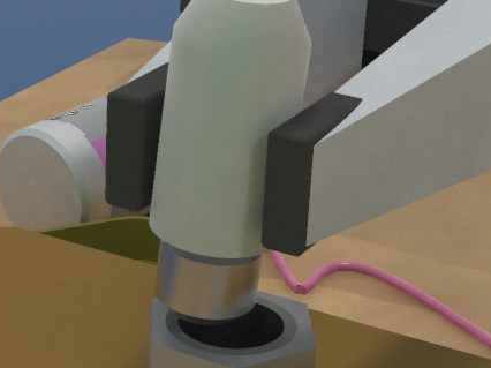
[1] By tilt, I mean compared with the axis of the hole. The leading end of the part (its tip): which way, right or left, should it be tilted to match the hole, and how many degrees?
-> Right, 4.8°
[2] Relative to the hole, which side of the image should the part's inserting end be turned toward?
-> Right
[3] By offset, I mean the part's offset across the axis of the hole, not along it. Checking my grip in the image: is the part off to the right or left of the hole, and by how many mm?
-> Left, 5 mm
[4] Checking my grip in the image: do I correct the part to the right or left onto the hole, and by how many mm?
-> Right, 5 mm
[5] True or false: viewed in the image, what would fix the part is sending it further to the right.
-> True
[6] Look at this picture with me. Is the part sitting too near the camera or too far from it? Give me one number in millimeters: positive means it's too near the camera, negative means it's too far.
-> -1 mm
